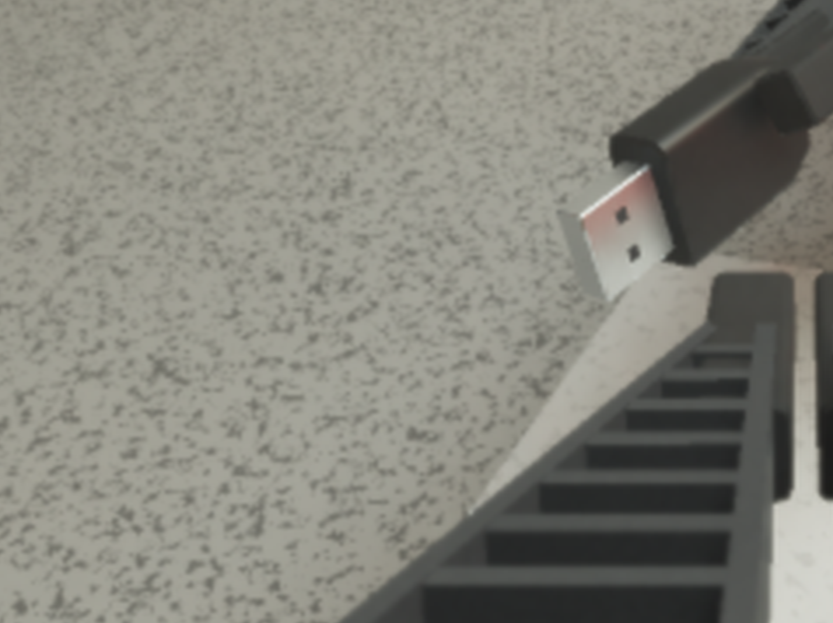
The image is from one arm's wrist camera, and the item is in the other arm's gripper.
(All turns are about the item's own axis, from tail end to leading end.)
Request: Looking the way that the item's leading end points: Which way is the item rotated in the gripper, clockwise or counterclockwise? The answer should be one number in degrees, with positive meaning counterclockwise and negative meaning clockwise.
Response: 19.4
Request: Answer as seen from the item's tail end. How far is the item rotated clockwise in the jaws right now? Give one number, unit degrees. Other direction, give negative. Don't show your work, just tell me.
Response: -19.4
